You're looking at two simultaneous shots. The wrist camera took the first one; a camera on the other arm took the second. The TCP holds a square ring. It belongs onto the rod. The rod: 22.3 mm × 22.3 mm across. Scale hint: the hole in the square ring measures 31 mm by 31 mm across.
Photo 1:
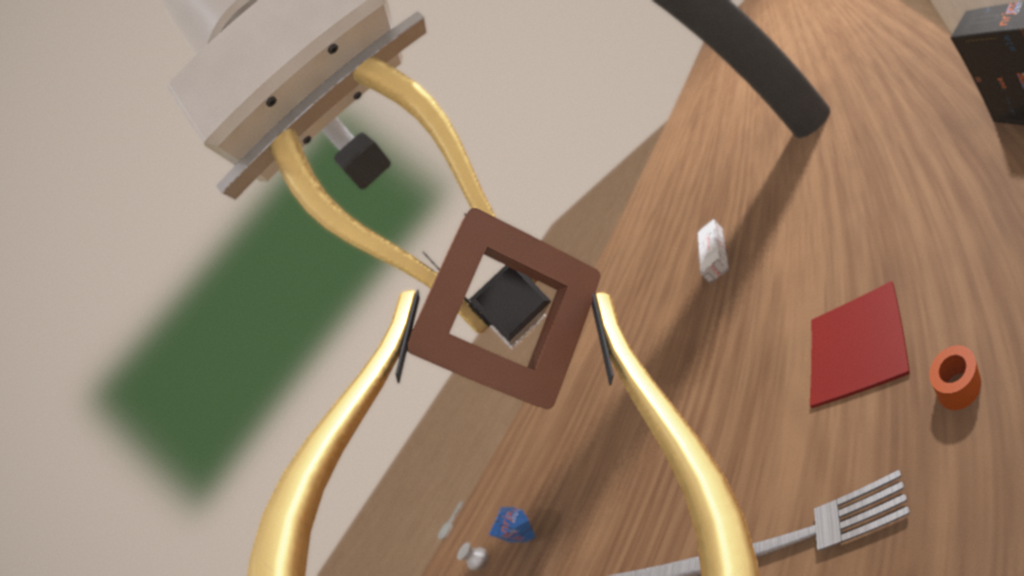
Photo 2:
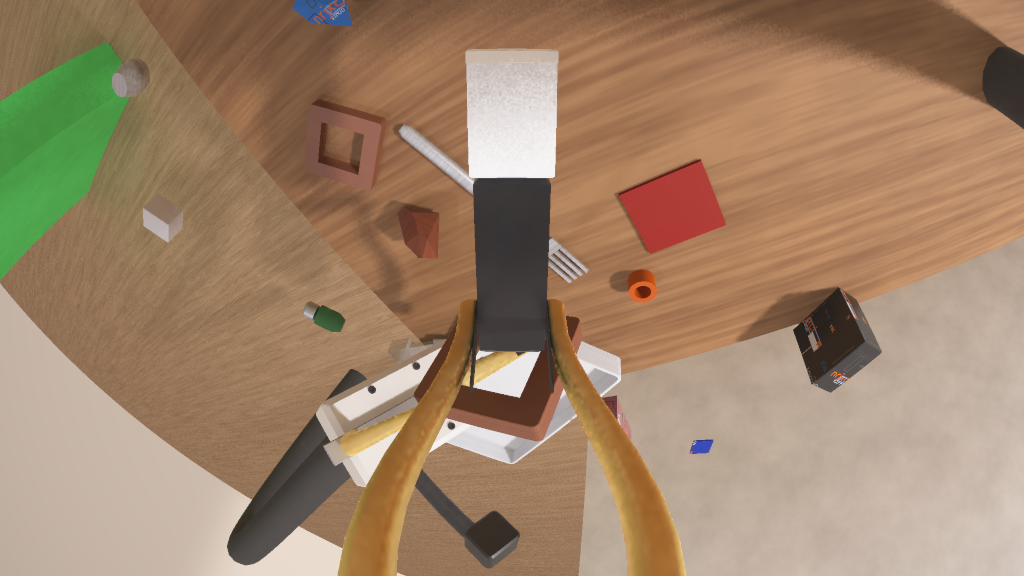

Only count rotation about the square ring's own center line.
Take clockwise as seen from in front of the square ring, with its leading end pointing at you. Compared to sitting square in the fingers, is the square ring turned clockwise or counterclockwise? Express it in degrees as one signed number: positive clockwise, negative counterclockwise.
-22
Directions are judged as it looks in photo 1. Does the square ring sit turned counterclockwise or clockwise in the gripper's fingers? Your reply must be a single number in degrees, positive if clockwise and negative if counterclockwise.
+22
